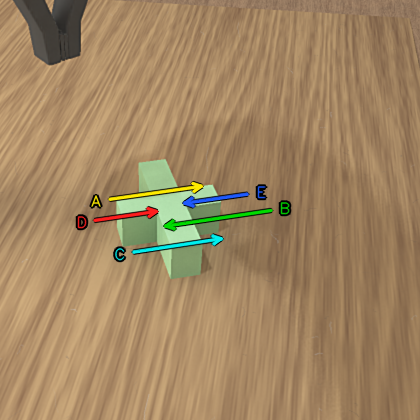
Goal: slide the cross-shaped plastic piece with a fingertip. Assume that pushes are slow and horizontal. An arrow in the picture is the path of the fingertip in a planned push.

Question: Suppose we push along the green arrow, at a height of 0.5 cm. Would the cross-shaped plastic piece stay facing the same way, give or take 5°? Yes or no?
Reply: Yes

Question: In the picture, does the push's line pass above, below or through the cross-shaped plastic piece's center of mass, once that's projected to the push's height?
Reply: Through it

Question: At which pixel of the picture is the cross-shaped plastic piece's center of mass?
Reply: [167, 215]
